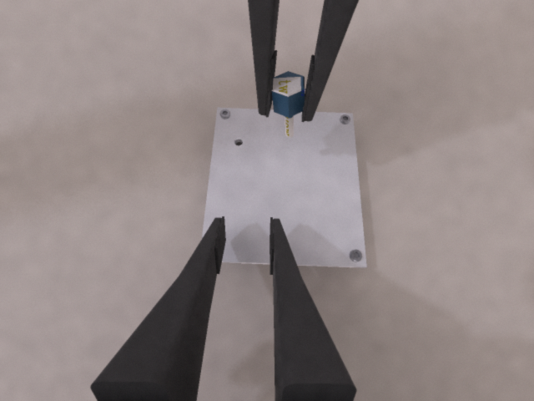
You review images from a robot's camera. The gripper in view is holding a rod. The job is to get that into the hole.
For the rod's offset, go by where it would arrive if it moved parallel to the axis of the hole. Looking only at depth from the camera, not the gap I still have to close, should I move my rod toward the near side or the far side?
Toward the far side.

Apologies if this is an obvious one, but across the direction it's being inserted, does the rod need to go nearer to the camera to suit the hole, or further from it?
further

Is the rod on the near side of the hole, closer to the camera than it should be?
Yes

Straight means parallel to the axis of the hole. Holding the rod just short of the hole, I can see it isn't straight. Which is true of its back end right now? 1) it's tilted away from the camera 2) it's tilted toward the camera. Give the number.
1

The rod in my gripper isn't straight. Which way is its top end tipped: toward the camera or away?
Away from the camera.

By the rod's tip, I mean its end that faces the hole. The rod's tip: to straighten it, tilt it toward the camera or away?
Away, by 8°.

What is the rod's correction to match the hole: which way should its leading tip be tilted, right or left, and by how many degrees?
Left, 7 degrees

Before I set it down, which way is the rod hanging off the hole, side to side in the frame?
Right

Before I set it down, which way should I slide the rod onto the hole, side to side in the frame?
Left

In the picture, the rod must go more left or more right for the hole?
More left
